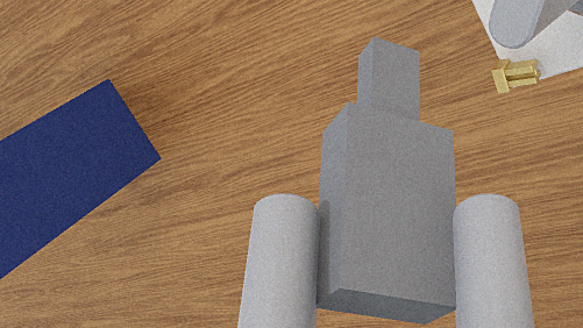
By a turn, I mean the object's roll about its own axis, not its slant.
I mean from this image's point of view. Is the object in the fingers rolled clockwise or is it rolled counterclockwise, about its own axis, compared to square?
Clockwise
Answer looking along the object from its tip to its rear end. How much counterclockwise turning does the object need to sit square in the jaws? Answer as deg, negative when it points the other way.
-27
